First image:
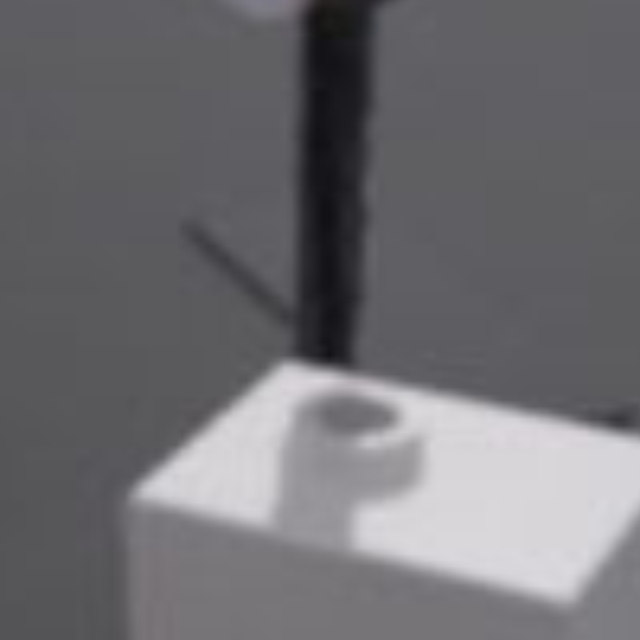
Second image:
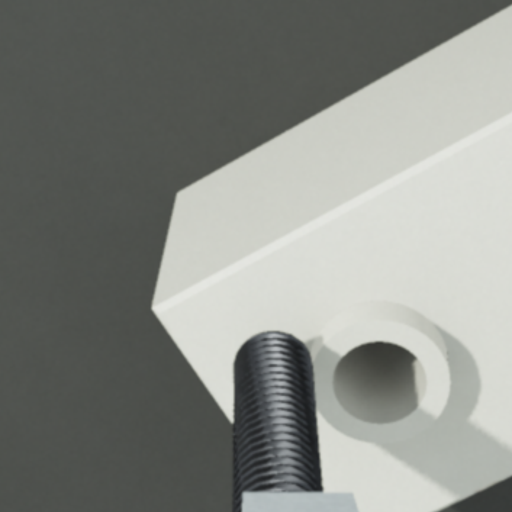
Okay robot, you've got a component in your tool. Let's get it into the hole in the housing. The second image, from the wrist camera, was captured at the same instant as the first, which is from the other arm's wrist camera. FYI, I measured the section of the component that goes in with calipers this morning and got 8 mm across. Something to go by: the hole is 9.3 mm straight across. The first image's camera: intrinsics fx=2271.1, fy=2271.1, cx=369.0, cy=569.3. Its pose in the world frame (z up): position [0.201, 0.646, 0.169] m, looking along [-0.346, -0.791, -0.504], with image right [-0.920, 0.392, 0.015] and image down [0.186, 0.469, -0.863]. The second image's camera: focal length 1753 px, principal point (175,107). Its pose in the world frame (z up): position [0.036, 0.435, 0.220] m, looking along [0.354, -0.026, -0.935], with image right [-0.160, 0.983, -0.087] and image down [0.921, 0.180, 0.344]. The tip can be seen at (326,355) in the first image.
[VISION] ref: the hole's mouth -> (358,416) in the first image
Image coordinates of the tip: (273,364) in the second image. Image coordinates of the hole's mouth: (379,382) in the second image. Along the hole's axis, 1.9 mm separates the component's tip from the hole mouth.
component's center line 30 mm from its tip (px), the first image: (335,83)
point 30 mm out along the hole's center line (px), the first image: (361,133)
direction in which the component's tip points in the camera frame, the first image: [-0.04, 0.84, 0.54]
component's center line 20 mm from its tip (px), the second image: (277,476)
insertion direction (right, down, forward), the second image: [0.09, -0.34, 0.93]
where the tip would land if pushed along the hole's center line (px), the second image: (273,354)
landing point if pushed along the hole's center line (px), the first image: (326,372)
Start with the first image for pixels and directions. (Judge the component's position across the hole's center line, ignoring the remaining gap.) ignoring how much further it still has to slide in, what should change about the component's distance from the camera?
make it closer
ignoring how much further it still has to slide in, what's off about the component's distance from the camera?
it's too far
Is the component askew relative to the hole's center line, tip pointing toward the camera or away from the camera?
away
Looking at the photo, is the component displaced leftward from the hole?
Yes
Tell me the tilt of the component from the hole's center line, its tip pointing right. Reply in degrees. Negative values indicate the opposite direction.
-1
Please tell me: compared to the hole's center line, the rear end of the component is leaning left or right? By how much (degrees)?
right, 1 degree
